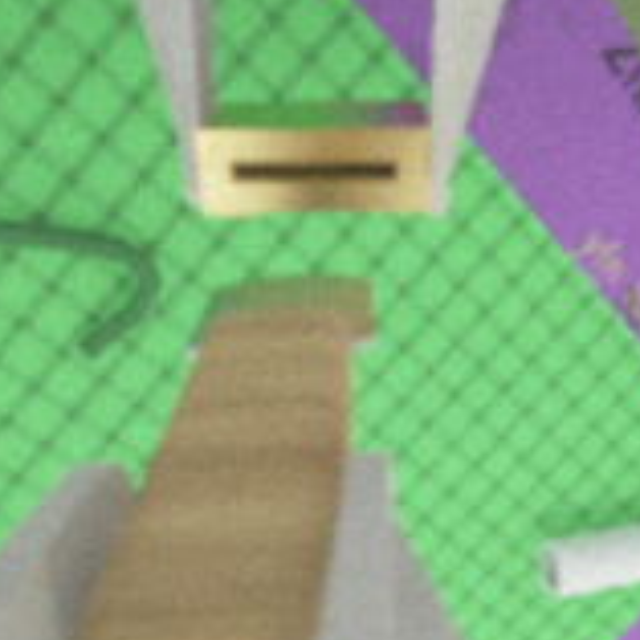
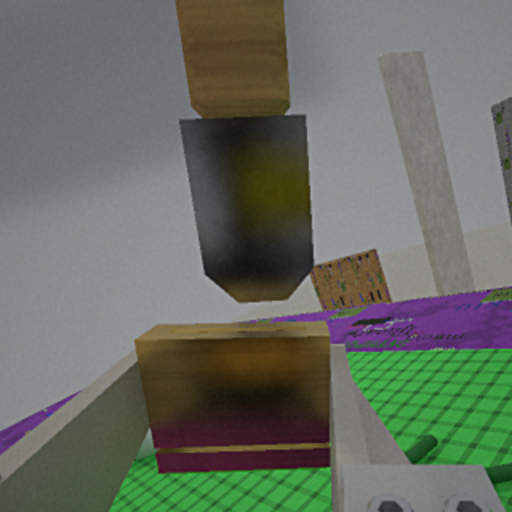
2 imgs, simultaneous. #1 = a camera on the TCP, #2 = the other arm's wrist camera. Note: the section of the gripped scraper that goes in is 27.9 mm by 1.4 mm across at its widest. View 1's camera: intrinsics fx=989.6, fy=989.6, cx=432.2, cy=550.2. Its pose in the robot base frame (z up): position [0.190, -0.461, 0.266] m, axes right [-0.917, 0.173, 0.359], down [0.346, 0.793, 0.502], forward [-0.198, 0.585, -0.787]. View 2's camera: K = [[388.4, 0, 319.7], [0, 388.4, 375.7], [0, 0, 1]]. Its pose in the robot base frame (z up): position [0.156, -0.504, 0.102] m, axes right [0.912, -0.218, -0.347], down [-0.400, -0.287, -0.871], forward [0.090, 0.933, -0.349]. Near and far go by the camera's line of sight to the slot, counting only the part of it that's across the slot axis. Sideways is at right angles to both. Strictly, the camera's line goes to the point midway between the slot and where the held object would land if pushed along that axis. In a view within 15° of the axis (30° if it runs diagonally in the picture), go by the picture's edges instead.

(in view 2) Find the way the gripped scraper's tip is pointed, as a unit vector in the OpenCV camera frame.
[0.05, 0.92, 0.40]
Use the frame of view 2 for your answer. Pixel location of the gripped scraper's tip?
[263, 301]
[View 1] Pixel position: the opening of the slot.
[314, 171]
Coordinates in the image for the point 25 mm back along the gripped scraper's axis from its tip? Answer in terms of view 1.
[287, 316]
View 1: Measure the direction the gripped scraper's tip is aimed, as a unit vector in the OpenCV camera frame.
[-0.06, -0.50, 0.86]
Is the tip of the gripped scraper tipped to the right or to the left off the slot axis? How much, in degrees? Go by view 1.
1.4 degrees left
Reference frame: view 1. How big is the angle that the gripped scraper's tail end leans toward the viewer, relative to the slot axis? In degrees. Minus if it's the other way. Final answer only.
3.1
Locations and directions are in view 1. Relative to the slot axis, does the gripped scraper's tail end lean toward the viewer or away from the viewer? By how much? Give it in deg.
3.1 degrees toward
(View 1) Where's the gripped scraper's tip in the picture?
[295, 275]
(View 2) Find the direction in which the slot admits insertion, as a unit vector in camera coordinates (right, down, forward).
[0.01, 0.93, 0.36]
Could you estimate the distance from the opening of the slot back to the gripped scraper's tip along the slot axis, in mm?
3.2
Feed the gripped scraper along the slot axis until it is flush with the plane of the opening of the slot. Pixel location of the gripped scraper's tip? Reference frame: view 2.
[264, 313]
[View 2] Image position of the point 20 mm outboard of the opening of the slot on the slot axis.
[229, 235]
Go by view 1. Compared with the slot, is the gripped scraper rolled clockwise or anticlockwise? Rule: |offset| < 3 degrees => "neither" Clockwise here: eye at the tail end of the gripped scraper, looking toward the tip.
neither
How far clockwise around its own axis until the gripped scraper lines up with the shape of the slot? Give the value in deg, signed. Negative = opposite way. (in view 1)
1.7
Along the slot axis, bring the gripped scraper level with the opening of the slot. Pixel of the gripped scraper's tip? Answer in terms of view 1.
[297, 270]
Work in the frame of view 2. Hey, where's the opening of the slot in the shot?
[238, 329]
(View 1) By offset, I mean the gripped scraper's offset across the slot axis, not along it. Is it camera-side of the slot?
No.
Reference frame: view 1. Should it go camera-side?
Yes.
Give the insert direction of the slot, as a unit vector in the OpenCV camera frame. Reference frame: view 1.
[-0.02, -0.54, 0.84]
